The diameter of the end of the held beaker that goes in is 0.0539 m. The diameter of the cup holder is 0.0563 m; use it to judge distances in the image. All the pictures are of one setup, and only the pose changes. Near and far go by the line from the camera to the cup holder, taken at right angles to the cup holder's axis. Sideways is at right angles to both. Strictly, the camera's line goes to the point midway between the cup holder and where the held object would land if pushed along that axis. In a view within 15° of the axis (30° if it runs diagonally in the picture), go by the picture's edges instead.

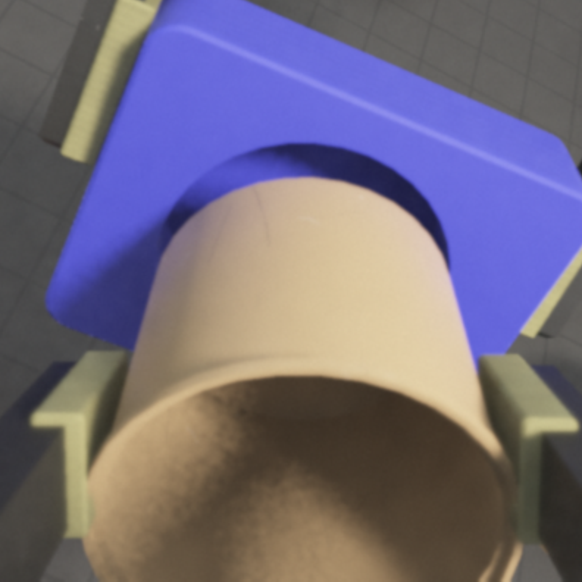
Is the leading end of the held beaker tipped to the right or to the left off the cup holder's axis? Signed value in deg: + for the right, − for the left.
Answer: 0

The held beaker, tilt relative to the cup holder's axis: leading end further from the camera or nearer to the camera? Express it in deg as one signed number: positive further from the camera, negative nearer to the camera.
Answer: 0

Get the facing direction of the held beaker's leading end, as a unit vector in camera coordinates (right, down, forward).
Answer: [0.03, -0.52, 0.85]

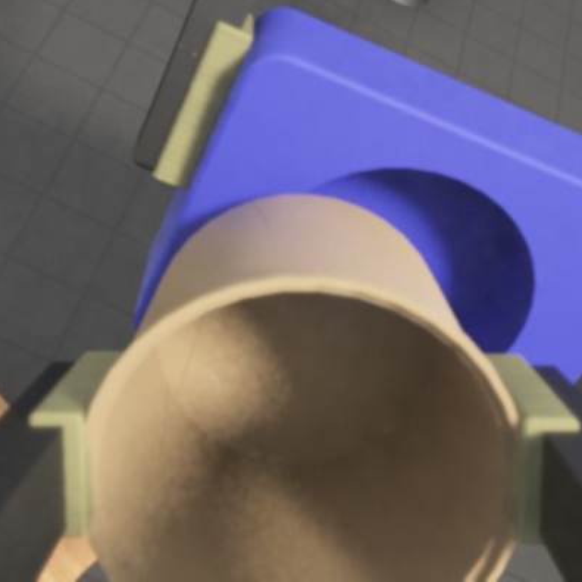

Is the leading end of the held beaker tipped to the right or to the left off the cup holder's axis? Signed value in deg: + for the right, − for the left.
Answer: -2

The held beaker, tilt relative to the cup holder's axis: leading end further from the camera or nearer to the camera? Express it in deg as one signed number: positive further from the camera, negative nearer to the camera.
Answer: 15

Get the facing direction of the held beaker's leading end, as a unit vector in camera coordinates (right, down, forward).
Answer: [0.02, -0.28, 0.96]

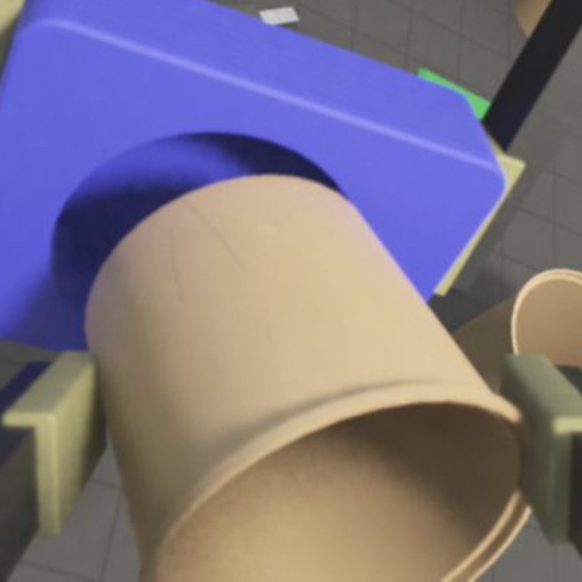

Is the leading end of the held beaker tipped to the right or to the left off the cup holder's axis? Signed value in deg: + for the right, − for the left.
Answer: -14

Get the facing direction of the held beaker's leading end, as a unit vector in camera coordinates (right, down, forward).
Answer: [-0.33, -0.60, 0.73]

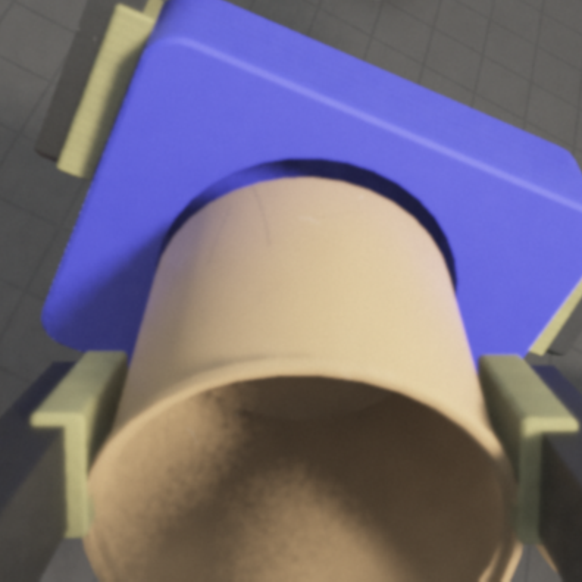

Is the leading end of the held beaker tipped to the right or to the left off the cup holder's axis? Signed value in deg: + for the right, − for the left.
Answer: 0

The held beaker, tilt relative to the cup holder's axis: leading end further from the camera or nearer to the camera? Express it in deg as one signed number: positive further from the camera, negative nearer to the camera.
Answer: 0

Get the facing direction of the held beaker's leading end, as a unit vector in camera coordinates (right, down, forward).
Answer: [0.03, -0.52, 0.85]

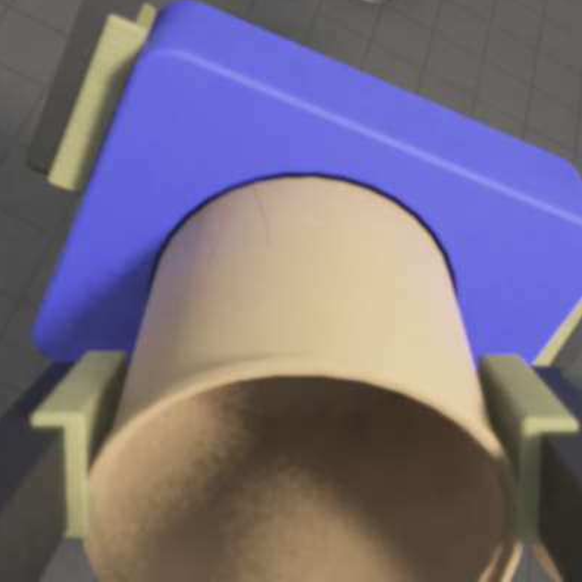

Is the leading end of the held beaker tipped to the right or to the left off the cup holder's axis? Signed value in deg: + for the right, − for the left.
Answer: 0

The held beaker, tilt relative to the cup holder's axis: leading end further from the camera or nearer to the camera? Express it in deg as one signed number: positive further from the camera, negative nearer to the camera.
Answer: 0

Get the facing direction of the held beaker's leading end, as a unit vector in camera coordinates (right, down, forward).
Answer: [0.03, -0.52, 0.85]

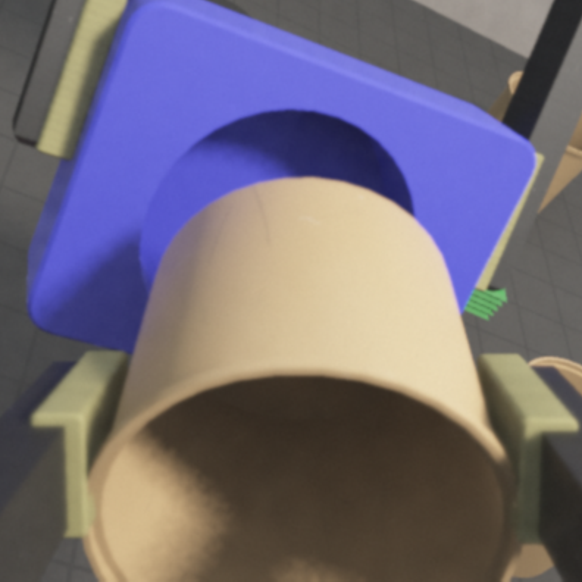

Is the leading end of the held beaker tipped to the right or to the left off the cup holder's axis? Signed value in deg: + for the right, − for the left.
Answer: 16

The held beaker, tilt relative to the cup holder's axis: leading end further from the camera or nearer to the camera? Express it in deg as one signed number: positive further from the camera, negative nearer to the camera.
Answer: -1

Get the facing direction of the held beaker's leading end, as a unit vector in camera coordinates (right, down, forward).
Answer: [0.03, -0.52, 0.85]

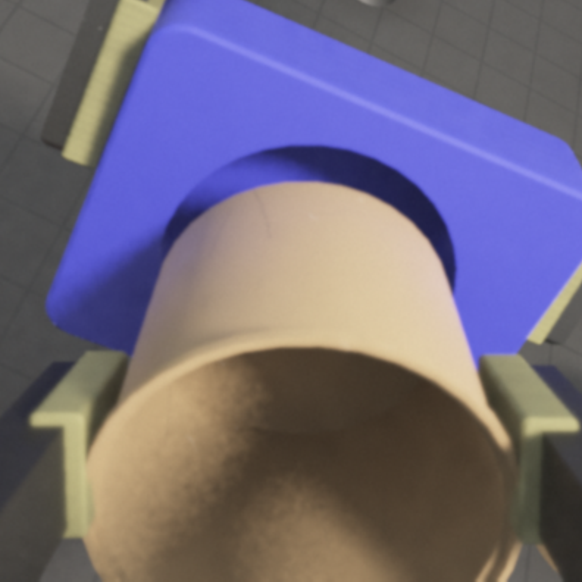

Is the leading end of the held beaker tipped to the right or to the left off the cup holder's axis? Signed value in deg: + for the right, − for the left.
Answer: 0

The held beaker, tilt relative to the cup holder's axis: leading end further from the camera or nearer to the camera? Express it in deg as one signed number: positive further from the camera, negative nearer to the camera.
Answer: 4

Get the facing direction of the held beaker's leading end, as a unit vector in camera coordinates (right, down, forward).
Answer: [0.03, -0.45, 0.89]

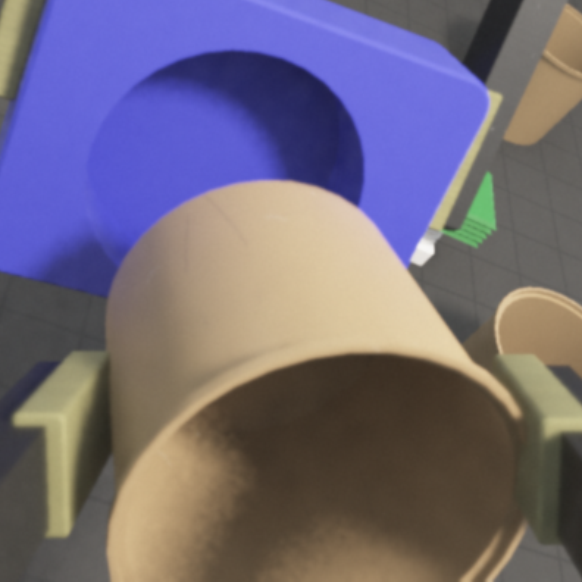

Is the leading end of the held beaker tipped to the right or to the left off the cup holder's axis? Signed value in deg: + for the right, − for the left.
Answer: -1

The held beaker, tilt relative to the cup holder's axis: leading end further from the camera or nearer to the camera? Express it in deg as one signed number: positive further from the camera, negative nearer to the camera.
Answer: -1

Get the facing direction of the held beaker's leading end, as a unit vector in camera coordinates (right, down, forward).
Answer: [-0.20, -0.47, 0.86]
